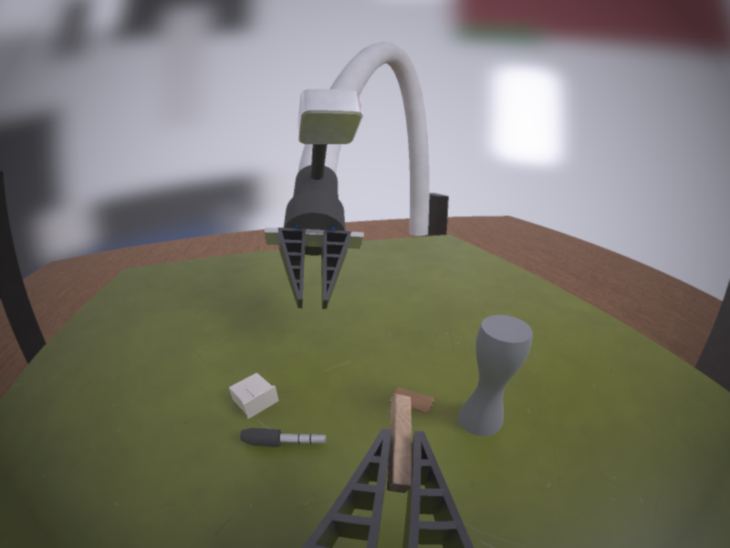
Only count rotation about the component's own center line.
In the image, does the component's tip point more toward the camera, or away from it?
Away
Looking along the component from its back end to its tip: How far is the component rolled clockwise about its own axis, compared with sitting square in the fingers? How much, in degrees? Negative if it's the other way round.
15
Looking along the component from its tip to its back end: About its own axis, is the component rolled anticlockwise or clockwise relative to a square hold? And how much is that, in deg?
Anticlockwise, 15°
